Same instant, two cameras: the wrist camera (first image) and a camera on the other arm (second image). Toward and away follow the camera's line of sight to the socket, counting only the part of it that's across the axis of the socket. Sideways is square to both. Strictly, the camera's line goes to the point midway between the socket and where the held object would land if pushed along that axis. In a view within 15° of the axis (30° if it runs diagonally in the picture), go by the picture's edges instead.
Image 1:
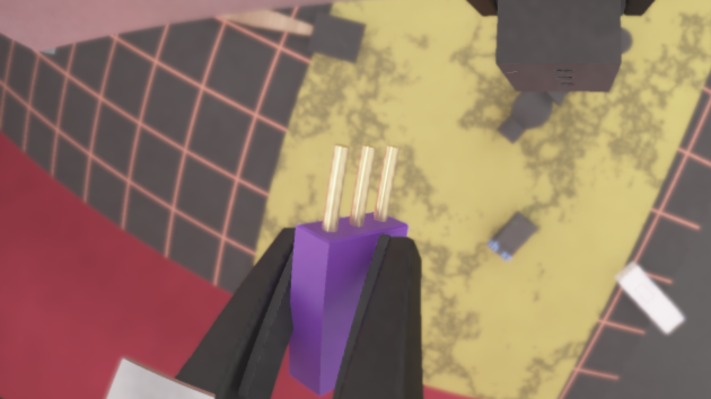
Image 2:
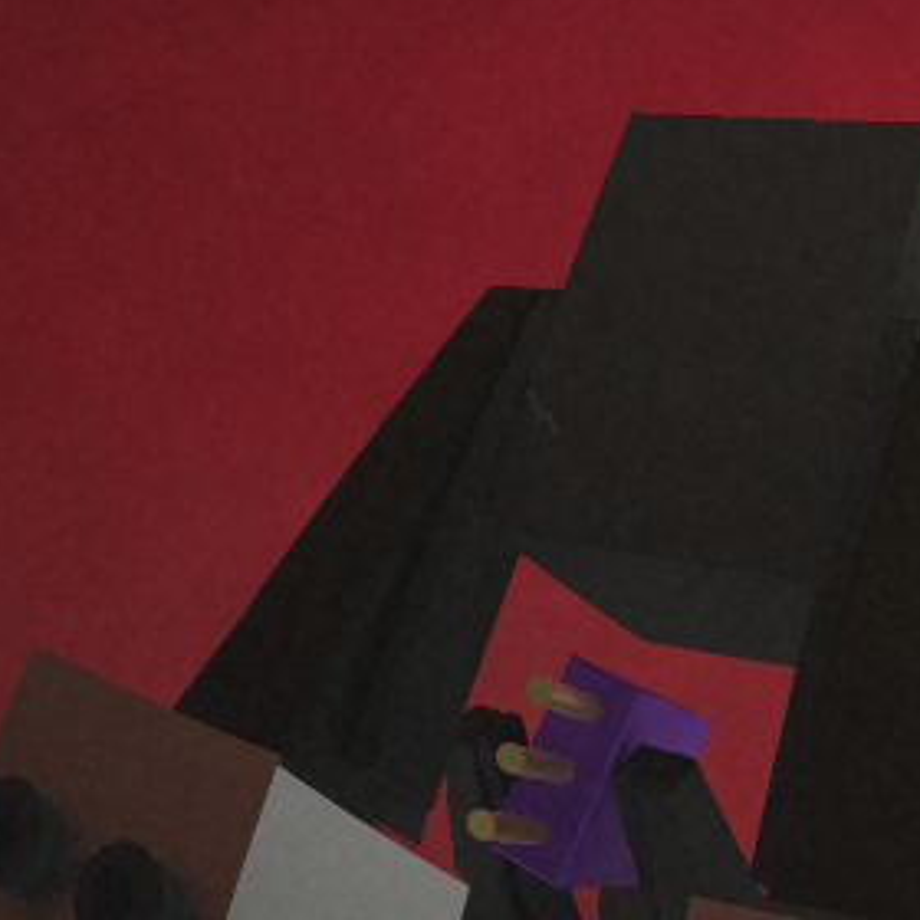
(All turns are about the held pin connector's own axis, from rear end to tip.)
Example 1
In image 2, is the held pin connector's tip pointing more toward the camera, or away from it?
toward

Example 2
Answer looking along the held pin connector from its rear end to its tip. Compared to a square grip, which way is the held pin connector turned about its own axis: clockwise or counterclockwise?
counterclockwise

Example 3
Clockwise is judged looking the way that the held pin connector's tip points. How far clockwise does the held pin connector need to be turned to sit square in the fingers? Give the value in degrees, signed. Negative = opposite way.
16

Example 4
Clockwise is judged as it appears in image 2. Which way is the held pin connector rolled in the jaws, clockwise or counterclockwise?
clockwise

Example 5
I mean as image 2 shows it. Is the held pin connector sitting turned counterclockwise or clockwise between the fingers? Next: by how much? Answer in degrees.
clockwise, 16 degrees
